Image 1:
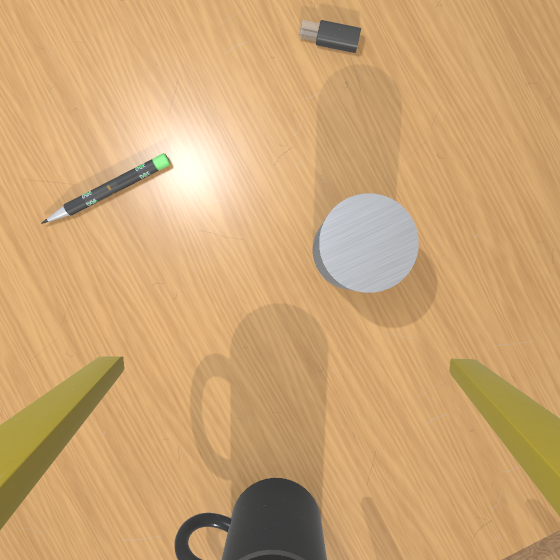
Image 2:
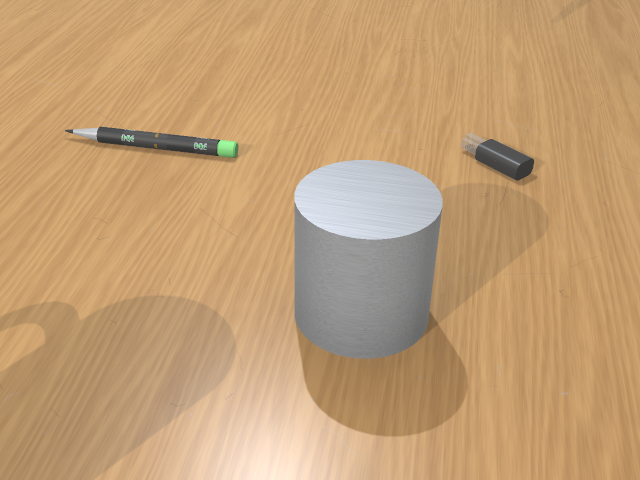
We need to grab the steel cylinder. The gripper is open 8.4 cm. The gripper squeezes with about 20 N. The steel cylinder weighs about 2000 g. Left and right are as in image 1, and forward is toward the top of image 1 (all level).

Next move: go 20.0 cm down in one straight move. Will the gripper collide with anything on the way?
No.
